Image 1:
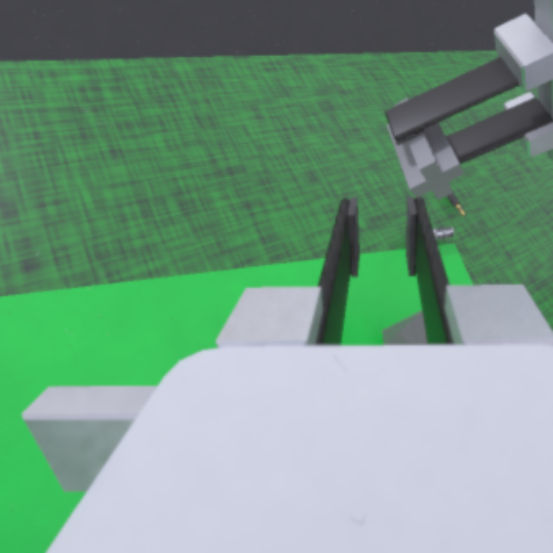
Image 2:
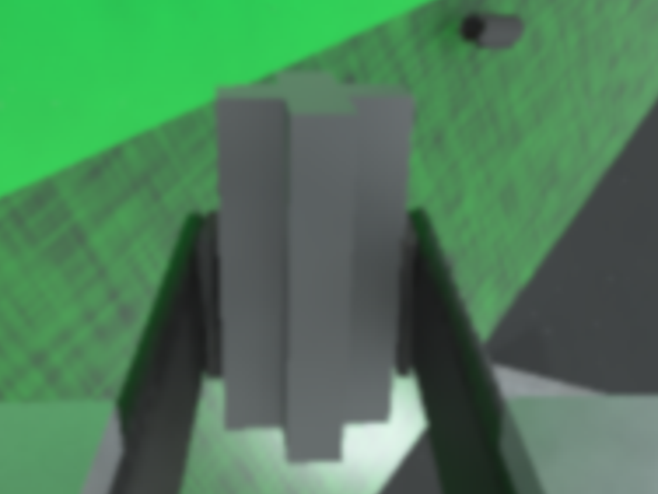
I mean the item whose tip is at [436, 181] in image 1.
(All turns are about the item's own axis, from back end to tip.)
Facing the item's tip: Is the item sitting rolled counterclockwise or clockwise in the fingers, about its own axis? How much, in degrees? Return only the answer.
6° counterclockwise

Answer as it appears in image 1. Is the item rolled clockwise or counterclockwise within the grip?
Counterclockwise

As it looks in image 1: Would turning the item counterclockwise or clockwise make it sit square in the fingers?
Clockwise
